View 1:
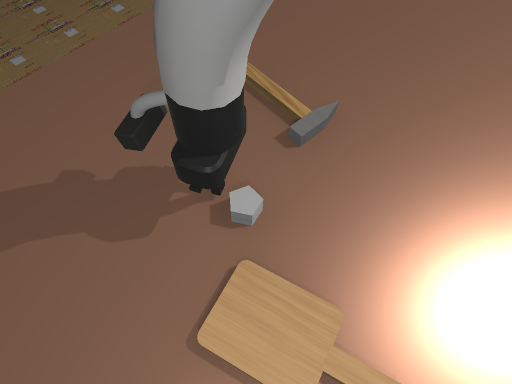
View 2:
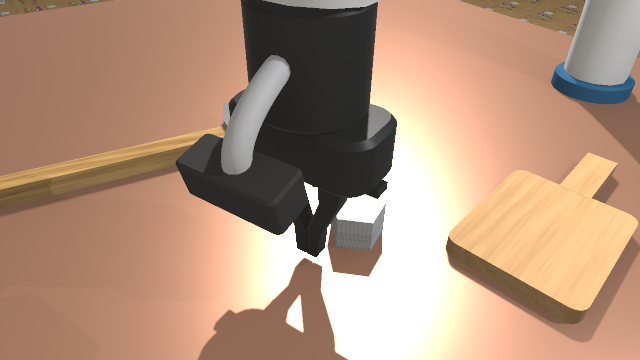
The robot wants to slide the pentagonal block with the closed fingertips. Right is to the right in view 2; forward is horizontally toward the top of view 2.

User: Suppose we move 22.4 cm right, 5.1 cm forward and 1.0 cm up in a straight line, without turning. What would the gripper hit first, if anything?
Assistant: The pentagonal block
